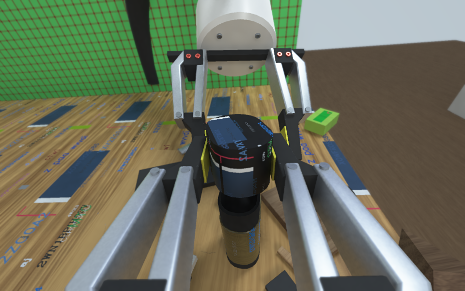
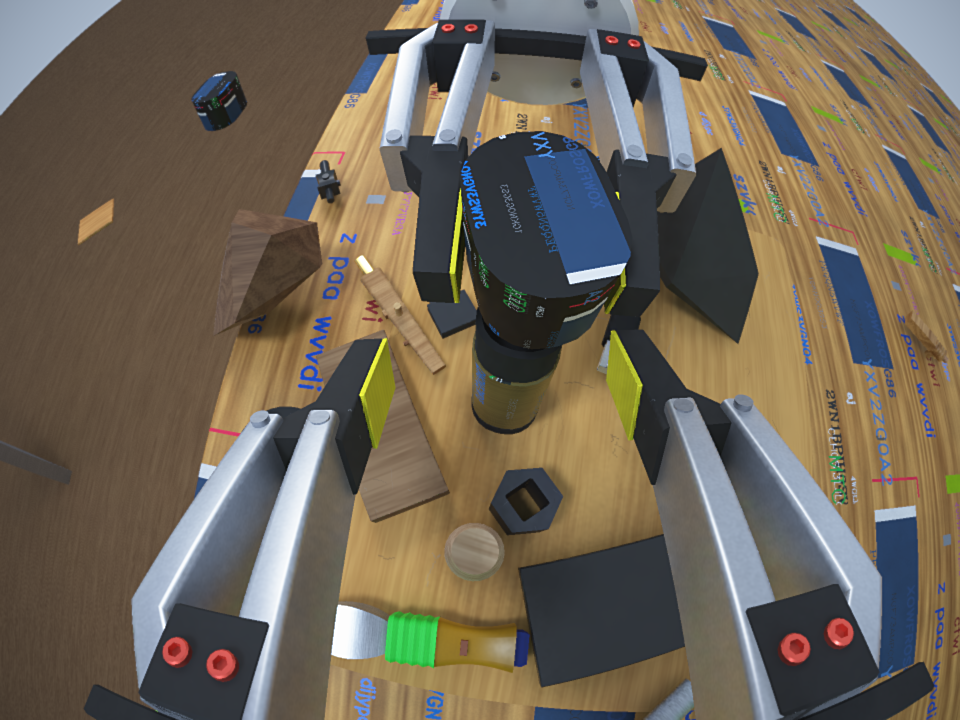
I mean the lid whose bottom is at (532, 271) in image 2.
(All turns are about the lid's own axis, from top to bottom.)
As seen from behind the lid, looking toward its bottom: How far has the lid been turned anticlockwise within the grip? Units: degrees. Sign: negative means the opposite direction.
17.1
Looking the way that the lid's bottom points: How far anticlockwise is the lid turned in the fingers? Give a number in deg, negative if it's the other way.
17.1
